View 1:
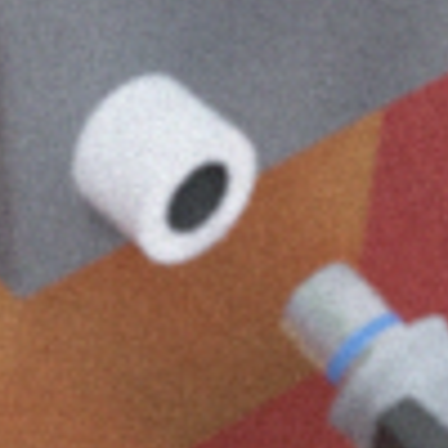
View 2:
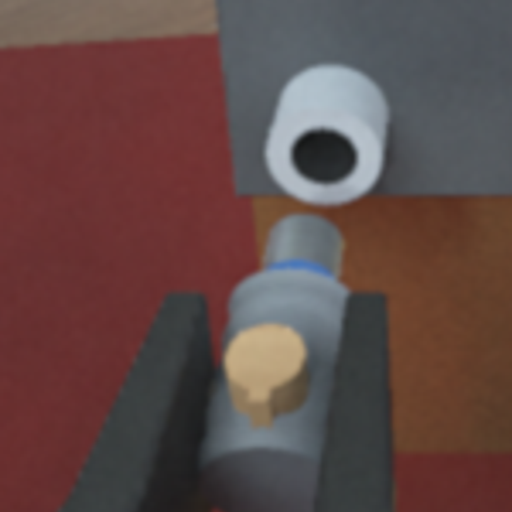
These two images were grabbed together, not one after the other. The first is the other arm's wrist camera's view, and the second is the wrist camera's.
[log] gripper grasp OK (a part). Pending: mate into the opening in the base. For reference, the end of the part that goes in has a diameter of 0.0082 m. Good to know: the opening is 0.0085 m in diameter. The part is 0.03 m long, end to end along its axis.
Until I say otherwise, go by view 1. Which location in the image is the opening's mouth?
(198,198)
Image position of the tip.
(314,295)
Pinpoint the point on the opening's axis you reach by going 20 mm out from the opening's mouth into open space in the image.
(338,315)
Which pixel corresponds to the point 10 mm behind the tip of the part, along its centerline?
(385,372)
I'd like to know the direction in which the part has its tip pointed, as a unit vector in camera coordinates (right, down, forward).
[-0.62, -0.73, 0.28]
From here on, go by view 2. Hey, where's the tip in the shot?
(306,239)
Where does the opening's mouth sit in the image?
(324,156)
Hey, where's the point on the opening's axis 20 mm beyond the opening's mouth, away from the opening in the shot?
(302,257)
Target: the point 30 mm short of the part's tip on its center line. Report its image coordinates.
(267,485)
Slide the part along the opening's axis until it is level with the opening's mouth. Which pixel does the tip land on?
(323,156)
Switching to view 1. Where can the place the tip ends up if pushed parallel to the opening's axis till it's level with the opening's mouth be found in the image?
(197,198)
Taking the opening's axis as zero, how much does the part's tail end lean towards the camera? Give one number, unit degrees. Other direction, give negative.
-9
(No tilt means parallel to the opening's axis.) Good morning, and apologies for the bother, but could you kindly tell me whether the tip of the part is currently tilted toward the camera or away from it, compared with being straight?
Toward
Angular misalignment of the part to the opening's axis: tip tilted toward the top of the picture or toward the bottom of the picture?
Up
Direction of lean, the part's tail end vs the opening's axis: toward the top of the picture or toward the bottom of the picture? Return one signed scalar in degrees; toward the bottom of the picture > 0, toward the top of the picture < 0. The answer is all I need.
+6
